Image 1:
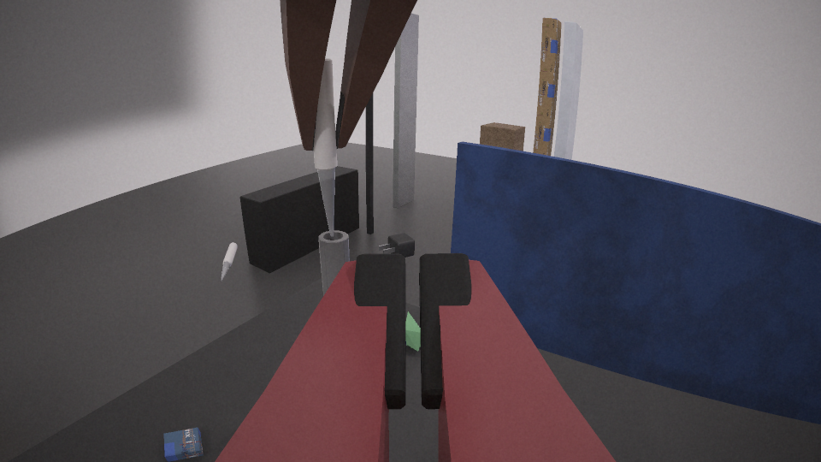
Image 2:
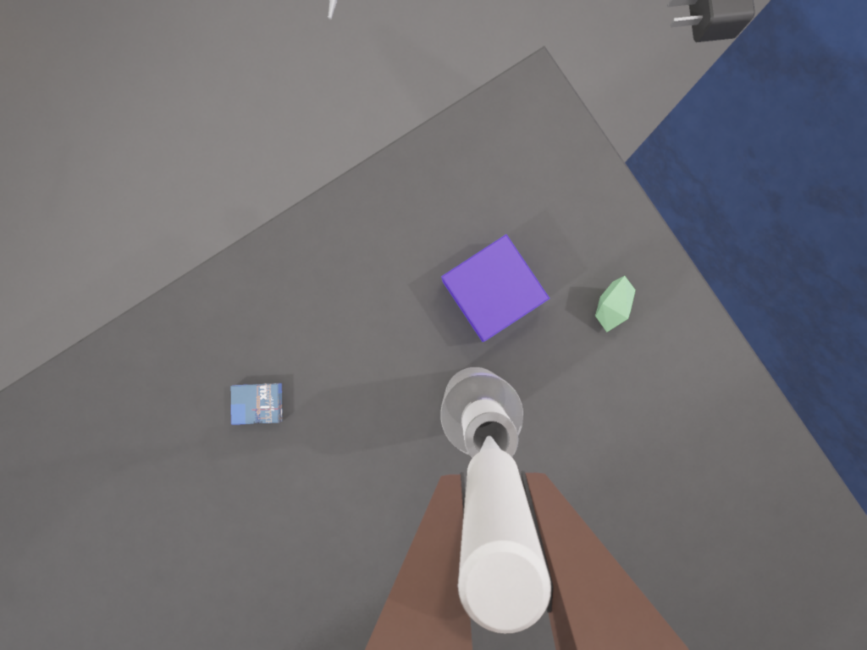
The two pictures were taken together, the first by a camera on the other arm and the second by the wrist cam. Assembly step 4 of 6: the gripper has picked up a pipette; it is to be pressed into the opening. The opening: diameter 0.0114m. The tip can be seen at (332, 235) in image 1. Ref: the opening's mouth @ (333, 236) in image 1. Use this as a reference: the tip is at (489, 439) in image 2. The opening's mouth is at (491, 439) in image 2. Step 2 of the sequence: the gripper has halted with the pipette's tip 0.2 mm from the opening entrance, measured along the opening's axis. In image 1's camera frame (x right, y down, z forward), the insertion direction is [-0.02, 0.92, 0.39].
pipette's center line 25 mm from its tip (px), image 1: (328, 194)
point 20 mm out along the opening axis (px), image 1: (331, 202)
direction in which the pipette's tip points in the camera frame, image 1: [0.00, 0.90, 0.43]
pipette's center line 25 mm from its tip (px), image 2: (491, 458)
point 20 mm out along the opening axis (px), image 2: (496, 451)
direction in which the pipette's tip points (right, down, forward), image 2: [0.07, 0.03, 1.00]
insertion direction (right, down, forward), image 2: [0.03, 0.06, 1.00]
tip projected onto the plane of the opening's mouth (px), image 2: (489, 439)
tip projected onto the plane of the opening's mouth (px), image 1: (332, 236)

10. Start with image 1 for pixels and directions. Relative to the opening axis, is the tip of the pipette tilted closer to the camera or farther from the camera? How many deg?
2° farther

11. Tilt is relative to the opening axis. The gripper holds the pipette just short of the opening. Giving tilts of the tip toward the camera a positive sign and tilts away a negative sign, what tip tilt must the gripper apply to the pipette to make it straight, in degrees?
+2°

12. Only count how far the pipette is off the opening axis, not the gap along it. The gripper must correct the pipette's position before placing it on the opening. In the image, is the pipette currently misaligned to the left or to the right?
To the left

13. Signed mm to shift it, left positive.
-0.7 mm

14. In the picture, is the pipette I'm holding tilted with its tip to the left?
No

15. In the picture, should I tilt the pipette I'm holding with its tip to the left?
Yes

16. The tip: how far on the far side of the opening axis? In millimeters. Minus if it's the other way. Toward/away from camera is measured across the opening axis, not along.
-0.1

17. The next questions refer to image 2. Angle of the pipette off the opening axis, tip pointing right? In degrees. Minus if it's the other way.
2

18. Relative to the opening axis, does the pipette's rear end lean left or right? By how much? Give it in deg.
2° left

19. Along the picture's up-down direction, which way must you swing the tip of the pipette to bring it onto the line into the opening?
Downward

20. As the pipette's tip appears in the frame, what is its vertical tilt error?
Tip tilted up
